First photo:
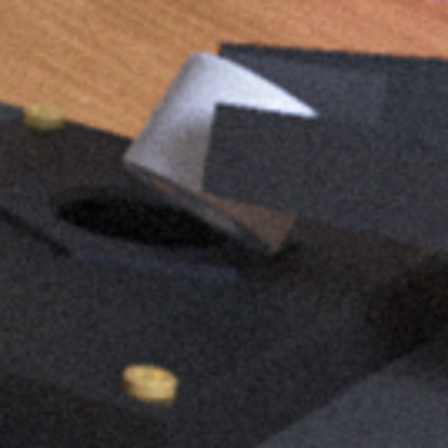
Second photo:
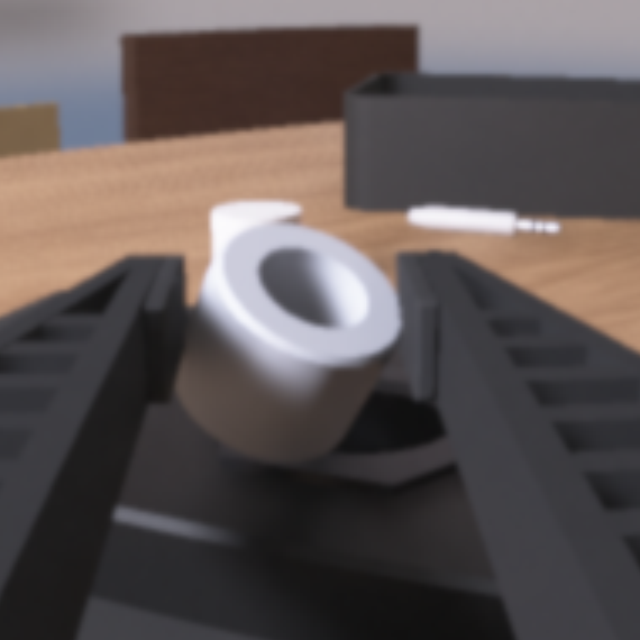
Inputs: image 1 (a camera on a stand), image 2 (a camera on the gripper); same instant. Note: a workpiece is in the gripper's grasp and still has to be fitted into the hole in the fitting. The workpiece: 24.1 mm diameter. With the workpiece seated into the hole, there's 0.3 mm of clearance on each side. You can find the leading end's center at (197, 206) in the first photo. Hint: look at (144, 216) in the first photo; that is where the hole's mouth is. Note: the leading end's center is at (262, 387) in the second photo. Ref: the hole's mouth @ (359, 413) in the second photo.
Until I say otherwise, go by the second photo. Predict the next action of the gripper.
Swing the workpiece's top 22 deg left and 24 deg away from the camera, pivoting on its leading end. Shift the workpiece 1.28 cm right and 0.71 cm away from the camera. Then guide it straight in.
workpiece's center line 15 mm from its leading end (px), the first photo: (255, 114)
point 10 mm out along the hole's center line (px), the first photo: (154, 149)
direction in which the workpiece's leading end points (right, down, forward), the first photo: [-0.54, 0.84, -0.07]
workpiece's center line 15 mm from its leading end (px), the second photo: (304, 304)
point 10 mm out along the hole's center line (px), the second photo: (360, 343)
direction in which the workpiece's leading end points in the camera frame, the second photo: [-0.35, 0.73, 0.59]
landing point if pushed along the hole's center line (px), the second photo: (263, 434)
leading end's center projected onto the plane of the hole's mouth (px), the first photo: (190, 251)
